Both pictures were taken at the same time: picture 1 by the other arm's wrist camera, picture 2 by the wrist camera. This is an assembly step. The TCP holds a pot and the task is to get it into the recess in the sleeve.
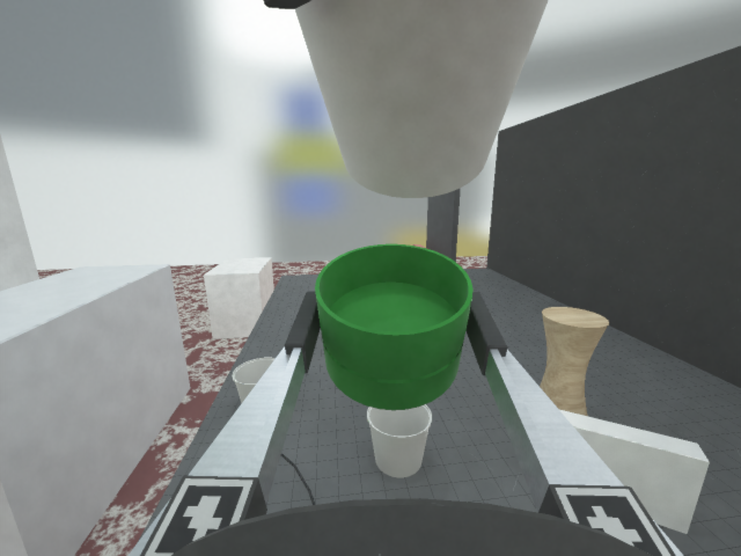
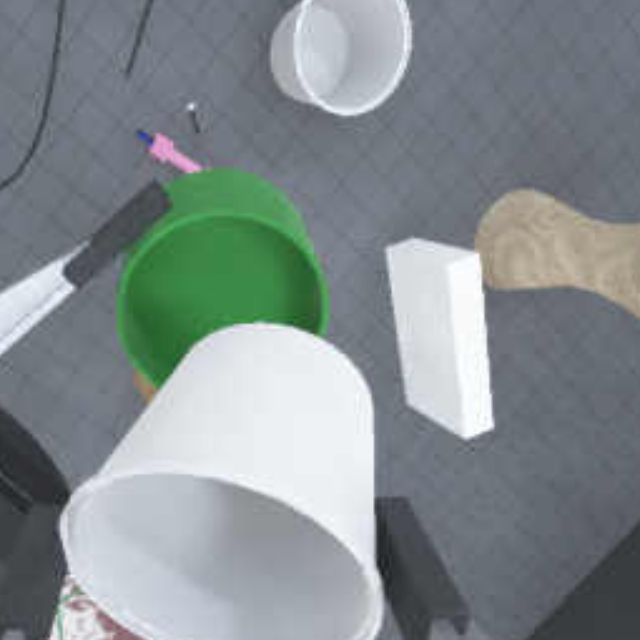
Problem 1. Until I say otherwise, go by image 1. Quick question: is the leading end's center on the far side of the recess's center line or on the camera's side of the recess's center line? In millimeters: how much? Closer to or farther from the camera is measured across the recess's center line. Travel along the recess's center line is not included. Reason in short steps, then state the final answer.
Image 1: leading end at (413, 151), recess at (392, 280)
Image 2: leading end at (271, 406), recess at (222, 317)
Let g be the gap along the axis, d the offset away from image 1's camera, and s the offset to the right in image 1
s ≈ 5.9 mm
In image 1 it looks 43.4 mm out along the axis: 0.82 g + 0.57 d - 0.02 s = 43.4
In image 2 it looks 9.5 mm across the axis (right is positive): 0.88 d + 0.48 s = 9.5
Solving: g = 47.8 mm, d = 7.6 mm
Answer: 7.6 mm to the far side

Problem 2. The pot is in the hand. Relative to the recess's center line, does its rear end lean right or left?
left

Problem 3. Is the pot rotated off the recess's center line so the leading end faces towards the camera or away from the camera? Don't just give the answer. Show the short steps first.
If it were straight, the pot would be seen about 77° from end-on
It's seen about 57° from end-on
Its rear end leans 77 - 57 = 20° towards the camera, so its leading end points away from the camera
Answer: away

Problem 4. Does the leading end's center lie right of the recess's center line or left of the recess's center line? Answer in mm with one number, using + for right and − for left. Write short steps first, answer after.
Leading end at (413, 151), recess at (392, 280)
Gap along the axis ≈ 47.6 mm
Pushed straight in, it lands at (407, 270)
Its miss has a component of 14.6 px right
Scale that way ≈ 2.46 px/mm
Offset = 14.6 / 2.46 = 5.9 mm
Answer: +5.9

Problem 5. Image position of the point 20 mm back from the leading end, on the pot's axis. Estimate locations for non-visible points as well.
(415, 88)

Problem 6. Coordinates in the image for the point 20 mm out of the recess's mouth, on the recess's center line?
(393, 235)

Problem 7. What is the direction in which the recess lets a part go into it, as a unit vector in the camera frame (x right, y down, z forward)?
[0.02, 0.83, 0.56]

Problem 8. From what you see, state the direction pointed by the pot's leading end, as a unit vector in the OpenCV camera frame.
[0.09, 0.59, 0.80]

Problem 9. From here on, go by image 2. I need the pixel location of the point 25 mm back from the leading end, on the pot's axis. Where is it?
(246, 481)

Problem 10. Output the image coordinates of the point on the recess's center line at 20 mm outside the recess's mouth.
(225, 350)

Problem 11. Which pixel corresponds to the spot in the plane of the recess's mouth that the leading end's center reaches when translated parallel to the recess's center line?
(255, 318)

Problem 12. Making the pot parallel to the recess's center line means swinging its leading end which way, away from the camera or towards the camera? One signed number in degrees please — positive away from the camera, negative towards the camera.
+7

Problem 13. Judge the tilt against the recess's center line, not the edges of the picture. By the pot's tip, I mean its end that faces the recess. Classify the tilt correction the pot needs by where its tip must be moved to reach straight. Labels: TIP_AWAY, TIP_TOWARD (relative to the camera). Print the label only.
TIP_AWAY
